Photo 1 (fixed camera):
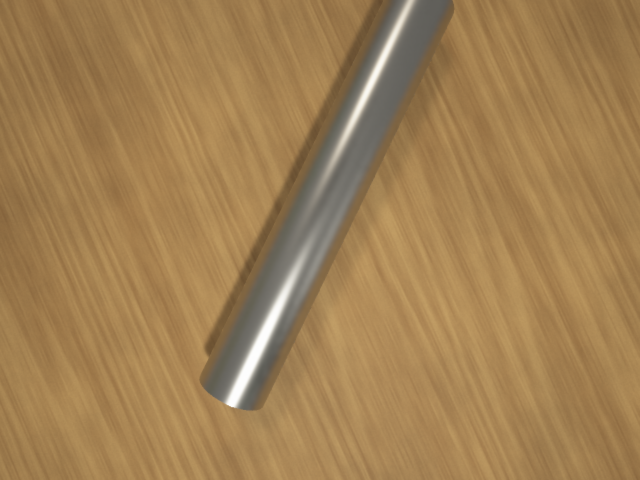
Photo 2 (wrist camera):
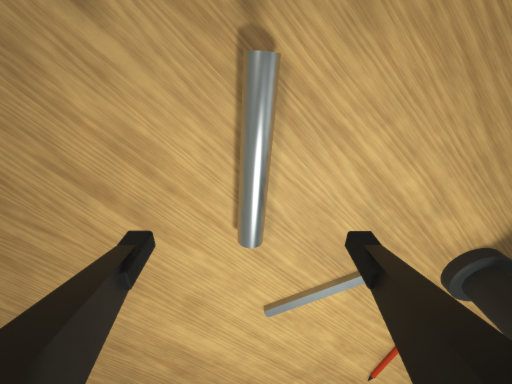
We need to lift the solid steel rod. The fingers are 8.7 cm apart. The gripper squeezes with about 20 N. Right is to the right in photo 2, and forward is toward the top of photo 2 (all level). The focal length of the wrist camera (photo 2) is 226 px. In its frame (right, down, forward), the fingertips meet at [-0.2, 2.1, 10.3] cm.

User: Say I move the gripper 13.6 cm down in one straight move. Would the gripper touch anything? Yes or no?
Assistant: No
